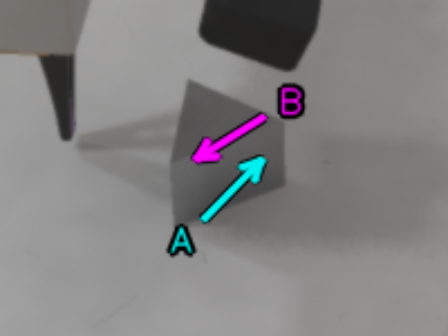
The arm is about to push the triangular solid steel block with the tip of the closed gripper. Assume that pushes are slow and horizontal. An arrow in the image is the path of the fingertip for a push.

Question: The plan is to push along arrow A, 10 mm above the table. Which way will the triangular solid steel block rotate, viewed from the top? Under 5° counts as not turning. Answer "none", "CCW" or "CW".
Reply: CCW
